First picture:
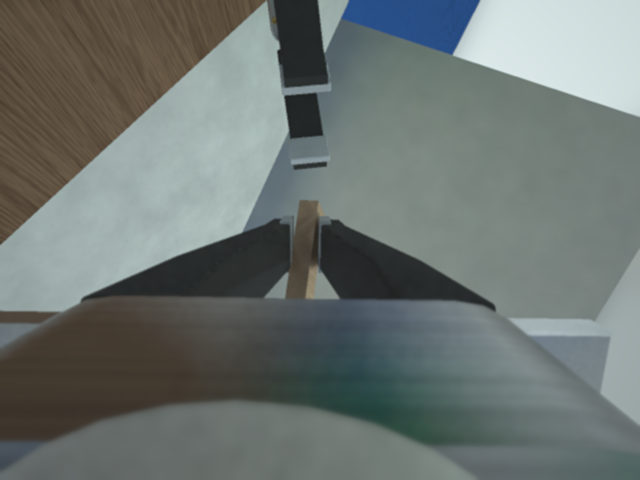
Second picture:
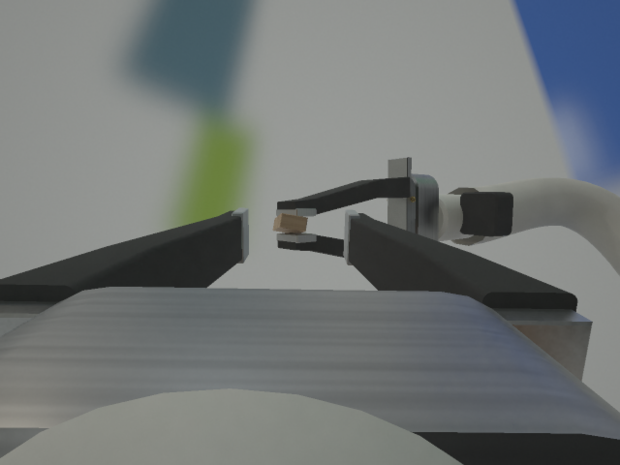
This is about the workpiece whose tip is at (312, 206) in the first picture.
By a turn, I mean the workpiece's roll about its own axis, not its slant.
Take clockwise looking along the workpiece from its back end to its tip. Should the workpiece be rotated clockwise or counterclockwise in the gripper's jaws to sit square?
clockwise
